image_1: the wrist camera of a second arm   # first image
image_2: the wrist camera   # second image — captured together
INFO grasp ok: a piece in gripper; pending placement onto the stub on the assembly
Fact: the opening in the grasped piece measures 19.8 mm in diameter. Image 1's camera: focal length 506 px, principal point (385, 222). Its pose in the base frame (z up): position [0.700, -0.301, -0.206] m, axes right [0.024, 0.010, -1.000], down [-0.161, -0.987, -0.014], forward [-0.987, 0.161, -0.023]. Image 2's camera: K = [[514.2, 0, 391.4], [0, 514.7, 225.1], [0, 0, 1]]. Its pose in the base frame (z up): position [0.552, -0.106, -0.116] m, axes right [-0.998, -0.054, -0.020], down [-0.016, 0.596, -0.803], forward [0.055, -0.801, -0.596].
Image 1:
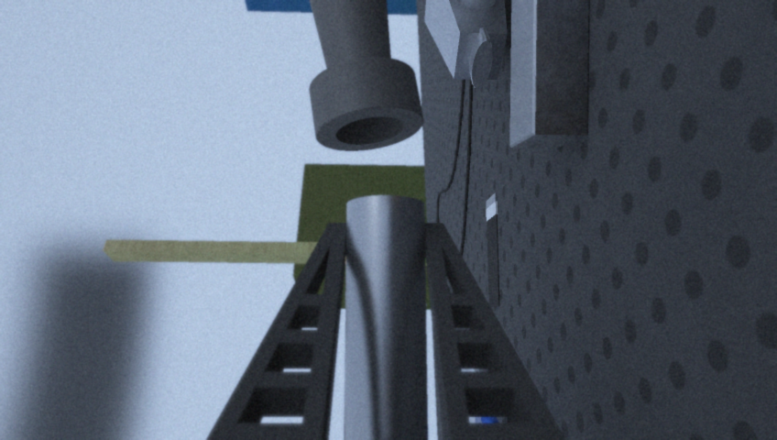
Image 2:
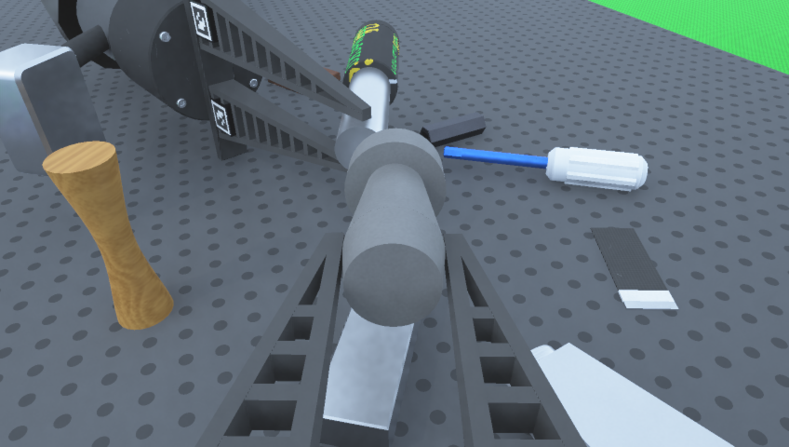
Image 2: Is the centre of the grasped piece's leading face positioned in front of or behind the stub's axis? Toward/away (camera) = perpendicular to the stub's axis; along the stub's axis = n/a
In front

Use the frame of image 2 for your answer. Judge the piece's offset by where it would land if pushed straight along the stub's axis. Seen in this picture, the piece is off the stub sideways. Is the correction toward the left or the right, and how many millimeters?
Toward the left, 13.1 mm

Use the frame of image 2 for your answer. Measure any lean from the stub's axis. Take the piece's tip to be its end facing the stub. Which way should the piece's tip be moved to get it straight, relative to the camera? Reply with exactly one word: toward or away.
toward

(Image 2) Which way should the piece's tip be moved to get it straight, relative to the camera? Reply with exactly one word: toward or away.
toward
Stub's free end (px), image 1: (385, 204)
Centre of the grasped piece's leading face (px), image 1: (370, 131)
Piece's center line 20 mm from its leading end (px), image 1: (359, 67)
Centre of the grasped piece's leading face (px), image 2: (395, 174)
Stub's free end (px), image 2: (360, 150)
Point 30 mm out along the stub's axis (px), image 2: (353, 193)
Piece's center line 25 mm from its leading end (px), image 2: (394, 205)
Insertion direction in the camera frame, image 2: [0.02, -0.59, 0.81]
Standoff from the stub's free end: 24.6 mm
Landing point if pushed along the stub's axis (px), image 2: (396, 140)
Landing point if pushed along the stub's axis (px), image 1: (369, 215)
